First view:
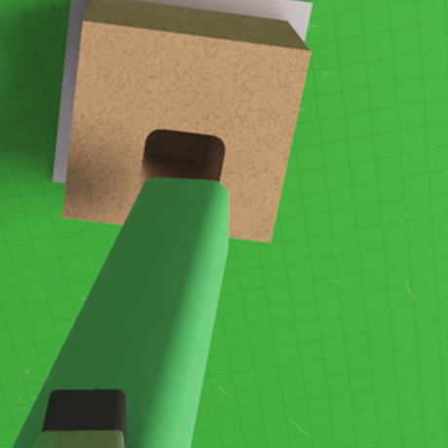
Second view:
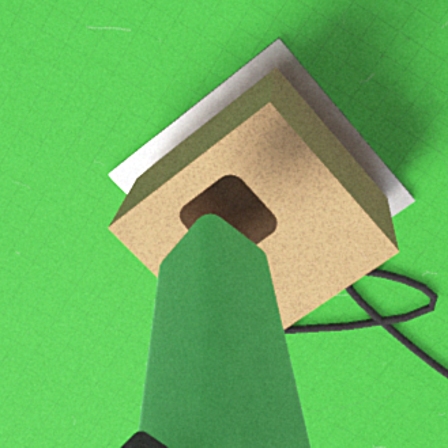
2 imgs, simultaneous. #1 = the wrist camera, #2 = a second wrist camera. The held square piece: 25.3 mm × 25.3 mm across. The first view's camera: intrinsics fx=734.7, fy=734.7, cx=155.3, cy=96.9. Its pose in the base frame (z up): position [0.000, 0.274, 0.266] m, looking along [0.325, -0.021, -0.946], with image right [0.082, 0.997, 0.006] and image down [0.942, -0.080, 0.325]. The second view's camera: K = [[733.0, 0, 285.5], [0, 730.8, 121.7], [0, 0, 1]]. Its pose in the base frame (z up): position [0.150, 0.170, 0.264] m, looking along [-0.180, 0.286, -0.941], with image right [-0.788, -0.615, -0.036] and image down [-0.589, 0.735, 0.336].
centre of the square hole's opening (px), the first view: (181, 169)
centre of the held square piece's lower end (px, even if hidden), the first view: (185, 217)
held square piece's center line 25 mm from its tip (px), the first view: (171, 260)
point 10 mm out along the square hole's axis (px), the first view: (182, 182)
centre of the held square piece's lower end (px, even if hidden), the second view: (213, 263)
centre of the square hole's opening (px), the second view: (228, 219)
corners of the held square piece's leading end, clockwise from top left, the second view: (208, 211), (267, 257), (218, 313), (158, 269)
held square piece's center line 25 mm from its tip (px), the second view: (215, 301)
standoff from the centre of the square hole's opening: 30.3 mm
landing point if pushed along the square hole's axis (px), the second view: (225, 216)
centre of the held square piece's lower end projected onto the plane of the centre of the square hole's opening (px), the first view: (181, 173)

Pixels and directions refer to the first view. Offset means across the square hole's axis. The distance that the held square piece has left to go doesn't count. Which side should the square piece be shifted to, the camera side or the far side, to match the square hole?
The camera side, 1.5 mm.

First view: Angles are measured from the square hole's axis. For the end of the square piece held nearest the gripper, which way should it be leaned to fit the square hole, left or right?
right

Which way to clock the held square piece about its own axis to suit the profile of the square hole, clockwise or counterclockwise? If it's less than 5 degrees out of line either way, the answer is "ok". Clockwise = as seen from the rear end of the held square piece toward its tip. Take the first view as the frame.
clockwise

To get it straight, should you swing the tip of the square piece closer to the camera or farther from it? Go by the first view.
closer

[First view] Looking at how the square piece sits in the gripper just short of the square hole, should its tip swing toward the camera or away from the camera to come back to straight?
Its tip should swing 3° toward the camera.

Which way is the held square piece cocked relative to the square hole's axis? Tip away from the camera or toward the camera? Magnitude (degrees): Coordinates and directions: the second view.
9 degrees away

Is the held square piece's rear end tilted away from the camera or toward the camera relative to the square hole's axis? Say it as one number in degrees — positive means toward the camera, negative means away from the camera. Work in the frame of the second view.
9
